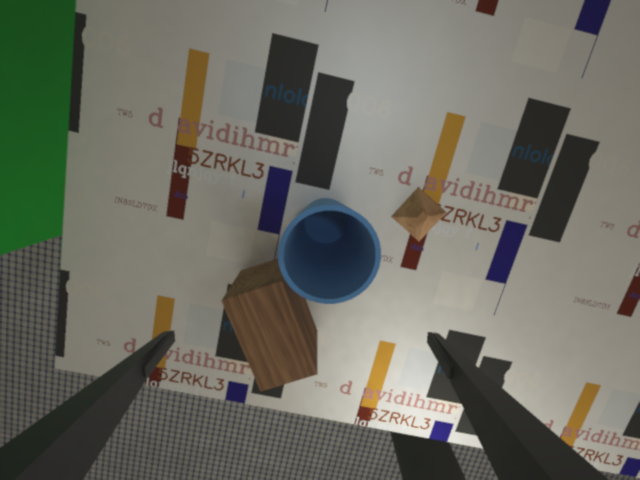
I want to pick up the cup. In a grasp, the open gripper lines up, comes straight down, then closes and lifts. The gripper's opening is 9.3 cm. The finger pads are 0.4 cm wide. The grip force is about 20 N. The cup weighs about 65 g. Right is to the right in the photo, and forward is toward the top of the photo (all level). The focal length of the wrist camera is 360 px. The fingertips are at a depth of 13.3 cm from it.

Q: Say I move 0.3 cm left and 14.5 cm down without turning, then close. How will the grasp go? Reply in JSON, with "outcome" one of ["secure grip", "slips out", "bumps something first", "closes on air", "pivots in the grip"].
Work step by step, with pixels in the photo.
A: Open fingertips: (244, 240) and (366, 241)
Their height above the table: 6.9 cm
Way in: a finger hits the cup at (376, 255).
Answer: {"outcome": "bumps something first"}

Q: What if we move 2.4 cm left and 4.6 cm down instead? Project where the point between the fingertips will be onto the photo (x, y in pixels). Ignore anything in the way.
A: (257, 290)

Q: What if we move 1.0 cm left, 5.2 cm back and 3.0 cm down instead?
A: (284, 403)

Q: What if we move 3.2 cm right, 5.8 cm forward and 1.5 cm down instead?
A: (386, 175)

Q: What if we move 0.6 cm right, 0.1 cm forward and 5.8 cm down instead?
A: (317, 279)

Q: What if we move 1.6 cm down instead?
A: (303, 317)

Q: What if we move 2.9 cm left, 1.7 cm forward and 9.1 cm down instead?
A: (258, 236)

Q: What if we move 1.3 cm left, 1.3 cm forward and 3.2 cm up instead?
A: (249, 349)

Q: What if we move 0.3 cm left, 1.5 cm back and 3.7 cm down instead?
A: (298, 327)
